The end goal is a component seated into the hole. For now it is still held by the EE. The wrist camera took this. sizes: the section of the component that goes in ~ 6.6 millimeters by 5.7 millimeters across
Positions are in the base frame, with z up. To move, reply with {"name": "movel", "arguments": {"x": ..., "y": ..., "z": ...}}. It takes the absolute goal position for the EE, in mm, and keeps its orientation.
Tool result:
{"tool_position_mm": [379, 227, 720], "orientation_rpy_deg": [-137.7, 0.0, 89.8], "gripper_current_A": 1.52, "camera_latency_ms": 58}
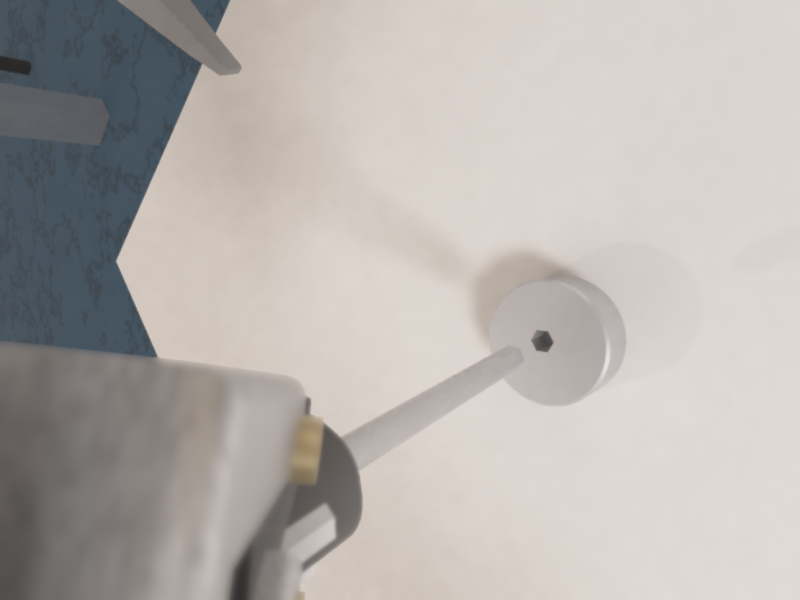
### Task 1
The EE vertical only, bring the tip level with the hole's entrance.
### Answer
{"name": "movel", "arguments": {"x": 379, "y": 227, "z": 702}}
